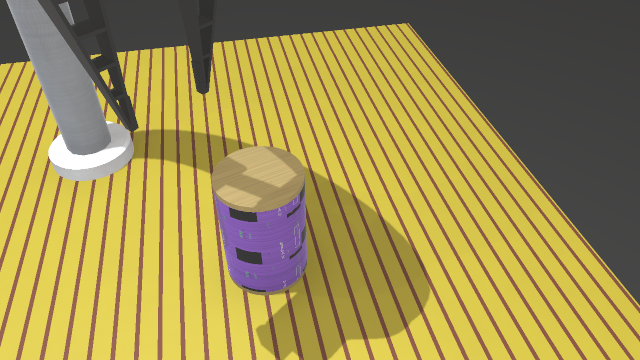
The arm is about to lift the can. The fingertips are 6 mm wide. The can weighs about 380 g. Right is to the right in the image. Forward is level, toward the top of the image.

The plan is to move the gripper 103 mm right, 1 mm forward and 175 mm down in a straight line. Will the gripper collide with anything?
No.
